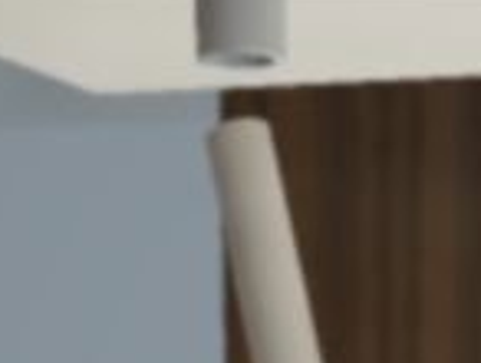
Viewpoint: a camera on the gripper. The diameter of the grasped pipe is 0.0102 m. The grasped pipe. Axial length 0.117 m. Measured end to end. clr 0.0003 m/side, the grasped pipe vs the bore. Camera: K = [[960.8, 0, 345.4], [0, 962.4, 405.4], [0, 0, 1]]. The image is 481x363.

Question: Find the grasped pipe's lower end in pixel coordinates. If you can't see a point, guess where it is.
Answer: (236, 132)
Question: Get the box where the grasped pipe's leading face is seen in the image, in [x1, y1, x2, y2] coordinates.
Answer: [204, 119, 267, 145]
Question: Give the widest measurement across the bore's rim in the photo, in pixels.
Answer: 68 px
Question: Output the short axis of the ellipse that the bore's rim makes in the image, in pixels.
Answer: 15 px
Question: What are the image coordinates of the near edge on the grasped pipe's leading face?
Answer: (234, 120)
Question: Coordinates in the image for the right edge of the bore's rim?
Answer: (275, 61)
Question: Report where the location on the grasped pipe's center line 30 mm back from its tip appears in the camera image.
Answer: (276, 316)
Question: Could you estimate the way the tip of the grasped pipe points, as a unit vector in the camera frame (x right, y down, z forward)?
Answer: [-0.22, -0.97, 0.07]
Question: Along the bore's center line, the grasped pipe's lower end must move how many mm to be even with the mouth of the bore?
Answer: 11.2 mm
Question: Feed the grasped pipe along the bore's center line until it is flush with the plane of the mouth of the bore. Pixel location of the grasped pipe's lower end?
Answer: (234, 59)
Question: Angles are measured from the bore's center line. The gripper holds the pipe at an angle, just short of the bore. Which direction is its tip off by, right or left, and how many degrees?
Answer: Left, 11 degrees
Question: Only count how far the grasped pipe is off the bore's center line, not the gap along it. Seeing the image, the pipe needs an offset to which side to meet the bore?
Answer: The right
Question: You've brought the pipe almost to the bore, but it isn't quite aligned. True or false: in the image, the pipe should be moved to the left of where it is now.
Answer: False
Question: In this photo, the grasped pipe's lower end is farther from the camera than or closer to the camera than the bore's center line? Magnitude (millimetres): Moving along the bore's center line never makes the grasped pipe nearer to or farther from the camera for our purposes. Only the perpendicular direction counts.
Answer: Hard to tell from this view: somewhere between 10.0 mm closer and 1.0 mm farther. I'd look again from closer, or from another side.
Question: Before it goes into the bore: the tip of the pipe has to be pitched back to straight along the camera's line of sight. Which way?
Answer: Toward the lens
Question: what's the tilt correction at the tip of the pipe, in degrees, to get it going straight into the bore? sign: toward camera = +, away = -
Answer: +13°
